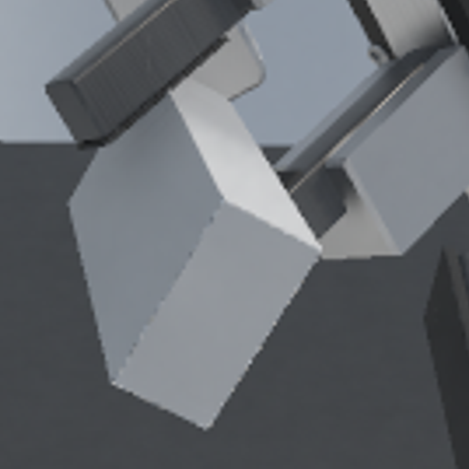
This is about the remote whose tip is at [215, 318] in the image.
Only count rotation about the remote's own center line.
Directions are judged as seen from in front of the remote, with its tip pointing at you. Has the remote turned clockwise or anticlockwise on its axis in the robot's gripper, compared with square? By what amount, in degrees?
Anticlockwise, 30°

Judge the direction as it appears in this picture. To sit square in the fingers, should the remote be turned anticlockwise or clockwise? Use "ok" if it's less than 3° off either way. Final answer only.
Clockwise

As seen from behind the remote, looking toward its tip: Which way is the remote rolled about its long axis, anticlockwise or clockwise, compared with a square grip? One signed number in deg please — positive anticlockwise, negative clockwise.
-30
